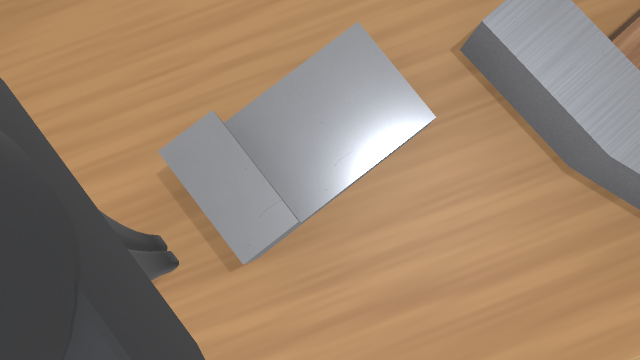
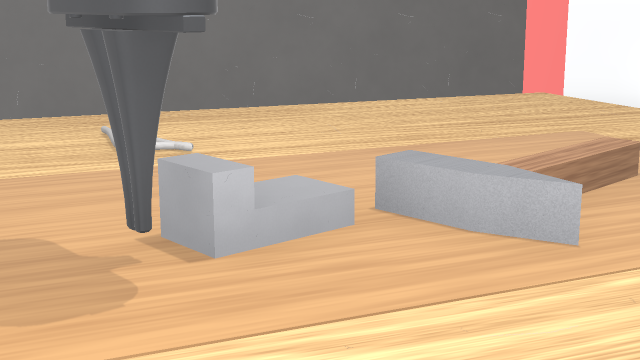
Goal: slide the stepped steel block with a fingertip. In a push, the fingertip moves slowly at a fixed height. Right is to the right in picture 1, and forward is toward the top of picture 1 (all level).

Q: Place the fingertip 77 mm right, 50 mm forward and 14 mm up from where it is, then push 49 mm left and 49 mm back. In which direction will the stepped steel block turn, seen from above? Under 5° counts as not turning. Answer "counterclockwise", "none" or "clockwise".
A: clockwise
